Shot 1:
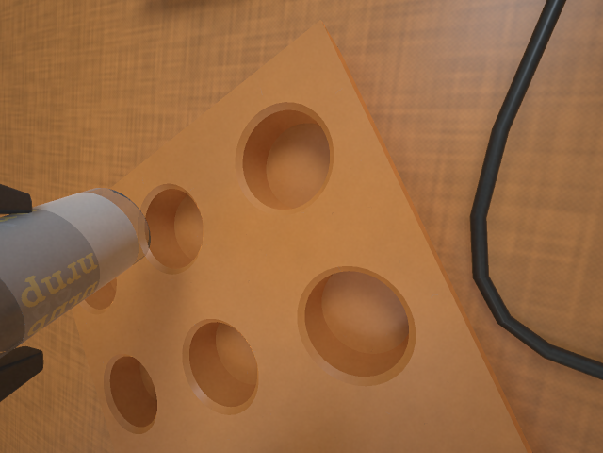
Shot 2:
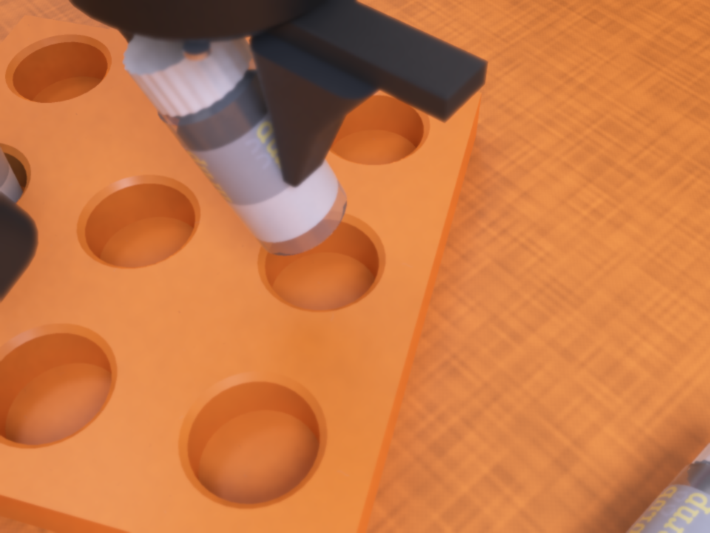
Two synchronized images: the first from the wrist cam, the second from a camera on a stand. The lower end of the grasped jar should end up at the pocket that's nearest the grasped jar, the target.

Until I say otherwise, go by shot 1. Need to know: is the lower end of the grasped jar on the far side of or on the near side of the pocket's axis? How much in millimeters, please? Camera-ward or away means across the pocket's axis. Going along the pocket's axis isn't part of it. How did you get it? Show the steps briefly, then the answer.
Shot 1: leading end at (117, 225), pocket at (168, 229)
Shot 2: leading end at (304, 220), pocket at (321, 258)
Let g be the gap along the axis, d the offset away from shot 1's camera, and s the offset downward in shot 1
s ≈ -2.5 mm
In shot 1 it looks 15.2 mm out along the axis: 0.75 g + 0.66 d + 0.01 s = 15.2
In shot 2 it looks -3.6 mm across the axis (right is positive): 0.68 d - 0.74 s = -3.6
Solving: g = 27.4 mm, d = -8.0 mm
Final answer: near side, 8.0 mm
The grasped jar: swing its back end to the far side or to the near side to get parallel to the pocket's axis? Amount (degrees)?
far side, 12 degrees
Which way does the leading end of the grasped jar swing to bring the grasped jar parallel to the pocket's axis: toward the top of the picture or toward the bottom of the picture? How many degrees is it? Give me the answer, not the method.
down, 20 degrees
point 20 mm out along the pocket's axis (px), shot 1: (123, 232)
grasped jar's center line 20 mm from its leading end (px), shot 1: (62, 253)
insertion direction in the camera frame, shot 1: [0.41, -0.05, 0.91]
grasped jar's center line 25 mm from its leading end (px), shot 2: (259, 156)
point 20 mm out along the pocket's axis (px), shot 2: (317, 215)
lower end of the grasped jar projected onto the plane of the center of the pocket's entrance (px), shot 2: (311, 280)
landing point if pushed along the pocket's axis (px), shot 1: (182, 222)
